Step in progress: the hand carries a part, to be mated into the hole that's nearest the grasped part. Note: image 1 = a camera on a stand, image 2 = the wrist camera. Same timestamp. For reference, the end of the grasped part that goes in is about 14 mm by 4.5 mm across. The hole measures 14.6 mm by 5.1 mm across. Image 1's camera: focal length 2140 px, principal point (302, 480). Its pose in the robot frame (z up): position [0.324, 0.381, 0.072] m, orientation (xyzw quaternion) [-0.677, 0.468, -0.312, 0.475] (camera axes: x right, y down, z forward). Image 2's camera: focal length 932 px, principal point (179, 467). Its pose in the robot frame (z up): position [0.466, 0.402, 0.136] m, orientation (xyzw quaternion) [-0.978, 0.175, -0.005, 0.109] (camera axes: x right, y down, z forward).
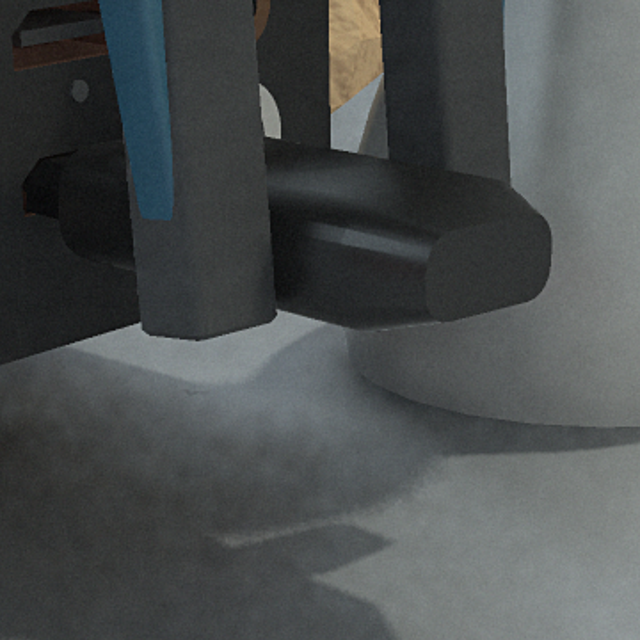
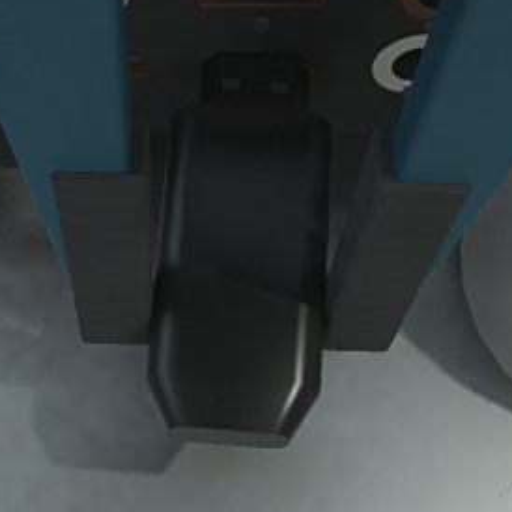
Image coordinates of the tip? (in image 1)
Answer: (85, 176)

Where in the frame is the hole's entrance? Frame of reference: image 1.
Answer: (82, 175)

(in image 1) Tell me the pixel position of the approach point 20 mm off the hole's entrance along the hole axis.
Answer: (235, 207)

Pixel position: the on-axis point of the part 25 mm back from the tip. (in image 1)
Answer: (267, 217)

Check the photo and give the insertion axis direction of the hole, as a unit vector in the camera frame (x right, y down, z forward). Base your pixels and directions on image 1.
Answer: [-0.73, -0.23, 0.64]

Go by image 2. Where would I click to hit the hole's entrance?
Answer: (257, 64)

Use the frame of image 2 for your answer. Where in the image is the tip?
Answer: (256, 67)

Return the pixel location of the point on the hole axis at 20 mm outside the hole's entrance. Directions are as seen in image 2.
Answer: (256, 203)

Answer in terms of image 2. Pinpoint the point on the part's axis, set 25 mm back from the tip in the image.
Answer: (243, 243)

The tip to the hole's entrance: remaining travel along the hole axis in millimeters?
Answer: 0.6 mm

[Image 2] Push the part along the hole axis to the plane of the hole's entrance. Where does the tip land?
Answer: (256, 64)

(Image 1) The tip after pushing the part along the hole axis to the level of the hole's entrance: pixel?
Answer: (81, 176)

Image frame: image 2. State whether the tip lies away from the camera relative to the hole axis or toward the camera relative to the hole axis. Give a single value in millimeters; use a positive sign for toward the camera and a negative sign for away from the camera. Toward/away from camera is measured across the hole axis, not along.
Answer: 0.0

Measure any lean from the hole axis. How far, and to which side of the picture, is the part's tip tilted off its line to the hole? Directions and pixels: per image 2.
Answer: 3° to the right

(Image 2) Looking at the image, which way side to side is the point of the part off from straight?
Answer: Right

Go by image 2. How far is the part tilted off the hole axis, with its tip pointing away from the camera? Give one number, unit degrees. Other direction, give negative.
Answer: 1
